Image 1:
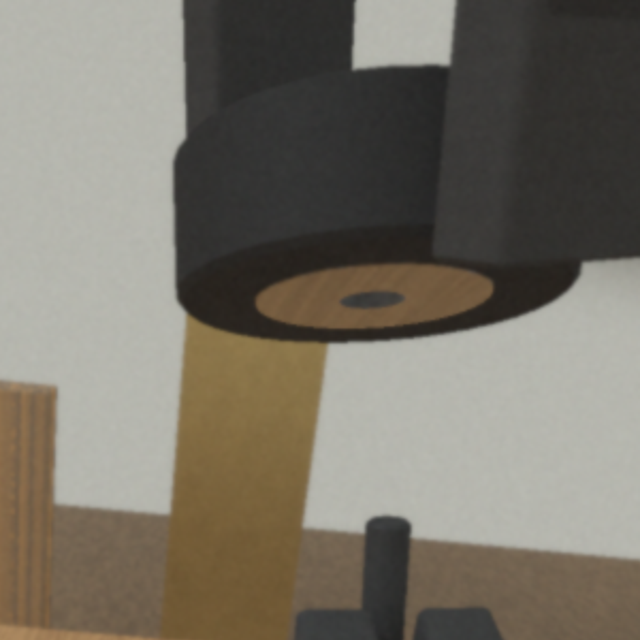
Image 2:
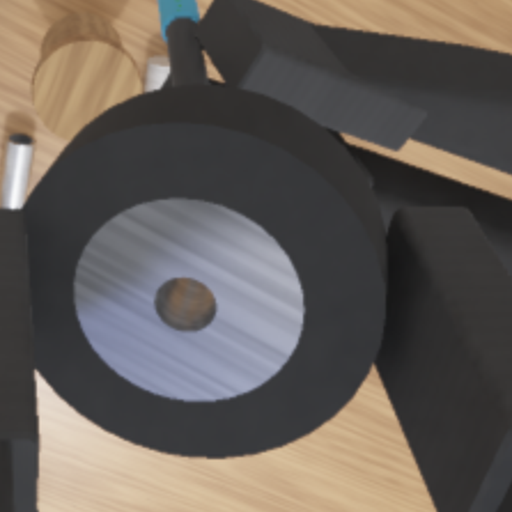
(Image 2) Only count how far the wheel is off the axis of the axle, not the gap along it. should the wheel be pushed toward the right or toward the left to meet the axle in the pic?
toward the right

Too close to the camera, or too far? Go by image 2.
Too far.

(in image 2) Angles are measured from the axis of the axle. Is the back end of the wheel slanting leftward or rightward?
It slants leftward.

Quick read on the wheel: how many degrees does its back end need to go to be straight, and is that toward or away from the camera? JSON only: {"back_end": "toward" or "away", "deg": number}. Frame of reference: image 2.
{"back_end": "away", "deg": 11}

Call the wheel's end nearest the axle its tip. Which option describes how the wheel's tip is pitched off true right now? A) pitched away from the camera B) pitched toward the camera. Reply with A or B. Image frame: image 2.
A
